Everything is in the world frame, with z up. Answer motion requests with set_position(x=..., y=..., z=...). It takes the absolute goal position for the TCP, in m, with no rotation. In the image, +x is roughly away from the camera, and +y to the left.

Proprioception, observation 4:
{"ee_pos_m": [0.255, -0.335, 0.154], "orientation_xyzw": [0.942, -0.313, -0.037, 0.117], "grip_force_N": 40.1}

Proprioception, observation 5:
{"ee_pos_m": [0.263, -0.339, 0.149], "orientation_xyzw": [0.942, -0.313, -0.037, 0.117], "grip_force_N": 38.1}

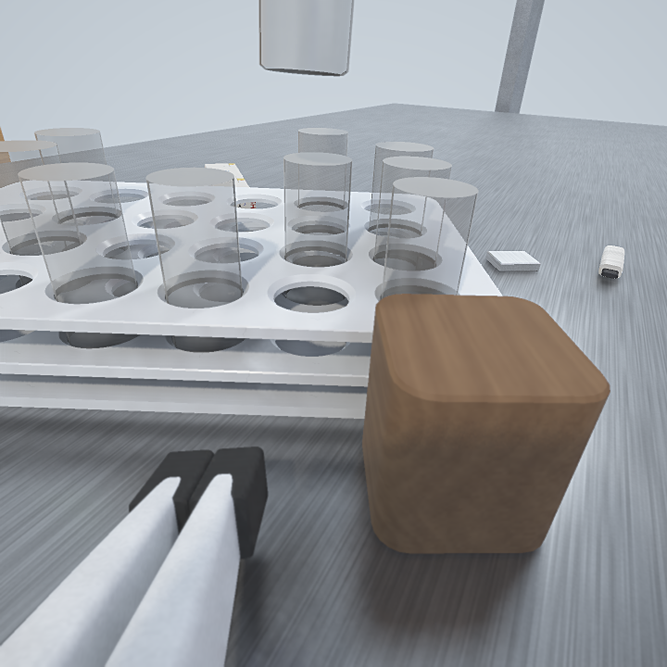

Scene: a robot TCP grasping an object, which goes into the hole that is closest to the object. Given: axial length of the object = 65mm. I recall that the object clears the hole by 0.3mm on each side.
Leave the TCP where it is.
set_position(x=0.263, y=-0.339, z=0.149)
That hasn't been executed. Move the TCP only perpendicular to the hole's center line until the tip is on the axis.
set_position(x=0.254, y=-0.342, z=0.149)
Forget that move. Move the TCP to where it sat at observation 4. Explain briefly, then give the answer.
Now at [0.263, -0.339, 0.149]
Move by [-0.008, 0.004, 0.005]
x: 0.263 - 0.008 = 0.255
y: -0.339 + 0.004 = -0.335
z: 0.149 + 0.005 = 0.154
Answer: set_position(x=0.255, y=-0.335, z=0.154)
